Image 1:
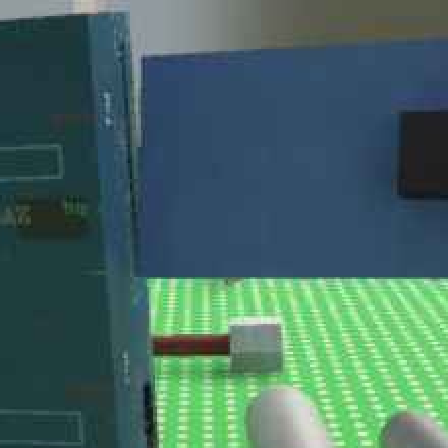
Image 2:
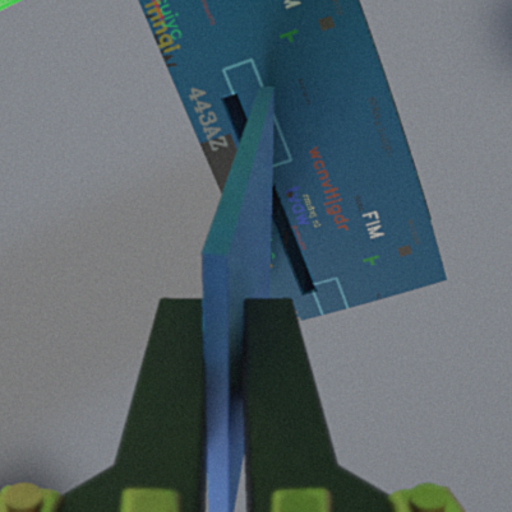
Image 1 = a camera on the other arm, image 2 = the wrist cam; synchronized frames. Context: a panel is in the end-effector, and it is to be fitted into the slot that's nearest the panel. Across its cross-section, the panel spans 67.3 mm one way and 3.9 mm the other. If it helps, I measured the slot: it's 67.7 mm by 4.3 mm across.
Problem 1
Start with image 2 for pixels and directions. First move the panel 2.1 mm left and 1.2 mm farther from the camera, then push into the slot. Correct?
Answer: No. That move goes the wrong way. Twist the panel 22° counterclockwise, as seen from its tail end. Move the panel 2.1 mm right and 1.2 mm farther from the camera. Then guide it straight in.
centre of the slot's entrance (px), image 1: [130, 159]
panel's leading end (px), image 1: [139, 165]
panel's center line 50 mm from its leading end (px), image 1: [313, 159]
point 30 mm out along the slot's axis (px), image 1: [232, 154]
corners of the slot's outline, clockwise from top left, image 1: [120, 45], [123, 45], [139, 269], [136, 272]
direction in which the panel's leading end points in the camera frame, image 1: [-0.95, 0.04, 0.32]
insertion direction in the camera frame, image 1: [-0.95, 0.05, 0.31]
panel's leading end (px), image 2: [265, 198]
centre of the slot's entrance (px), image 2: [272, 199]
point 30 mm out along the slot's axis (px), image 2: [262, 249]
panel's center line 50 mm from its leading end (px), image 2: [246, 289]
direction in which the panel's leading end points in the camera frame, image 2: [0.14, -0.34, 0.93]
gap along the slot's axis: 2.5 mm
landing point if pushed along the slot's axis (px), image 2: [266, 195]
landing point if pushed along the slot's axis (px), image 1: [131, 165]
